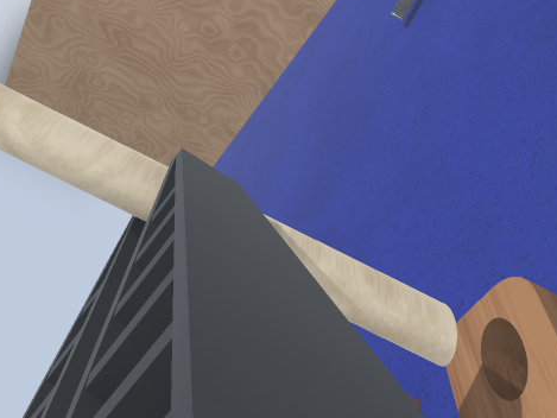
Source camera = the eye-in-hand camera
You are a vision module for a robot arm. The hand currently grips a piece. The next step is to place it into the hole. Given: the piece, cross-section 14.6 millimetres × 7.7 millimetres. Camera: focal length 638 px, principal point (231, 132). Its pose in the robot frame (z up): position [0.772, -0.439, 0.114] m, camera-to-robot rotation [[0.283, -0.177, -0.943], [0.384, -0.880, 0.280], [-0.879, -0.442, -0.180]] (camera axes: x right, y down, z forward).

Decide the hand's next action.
Swing the piece's tail end 8° toward the camera, pivoting on its leading end. Roll it 8° clockwise, as seen from its tail end. Shift the piece 0.8 mm up in the image and 1.1 mm away from the camera. Then push it straight in.
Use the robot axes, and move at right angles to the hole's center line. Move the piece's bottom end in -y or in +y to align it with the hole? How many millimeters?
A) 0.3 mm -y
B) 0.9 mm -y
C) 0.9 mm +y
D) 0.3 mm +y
C
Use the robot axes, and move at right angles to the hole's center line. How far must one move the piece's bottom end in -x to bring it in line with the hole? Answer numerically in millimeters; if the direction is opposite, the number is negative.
1.0
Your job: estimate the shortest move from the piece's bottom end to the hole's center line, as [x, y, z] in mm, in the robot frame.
[-1.0, 0.9, 0.0]
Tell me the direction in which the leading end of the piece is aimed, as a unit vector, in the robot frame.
[0.13, -0.04, -0.99]
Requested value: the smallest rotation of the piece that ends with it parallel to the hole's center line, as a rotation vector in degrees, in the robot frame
[2, 8, 0]
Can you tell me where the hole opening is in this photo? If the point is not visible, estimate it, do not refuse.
(503, 357)
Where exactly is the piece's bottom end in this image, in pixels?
(441, 333)
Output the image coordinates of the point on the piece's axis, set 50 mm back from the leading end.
(176, 202)
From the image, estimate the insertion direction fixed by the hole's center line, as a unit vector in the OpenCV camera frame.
[0.88, 0.44, 0.18]
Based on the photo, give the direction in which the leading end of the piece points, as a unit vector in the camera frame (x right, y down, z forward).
[0.89, 0.45, 0.04]
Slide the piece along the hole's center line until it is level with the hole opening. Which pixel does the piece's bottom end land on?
(505, 363)
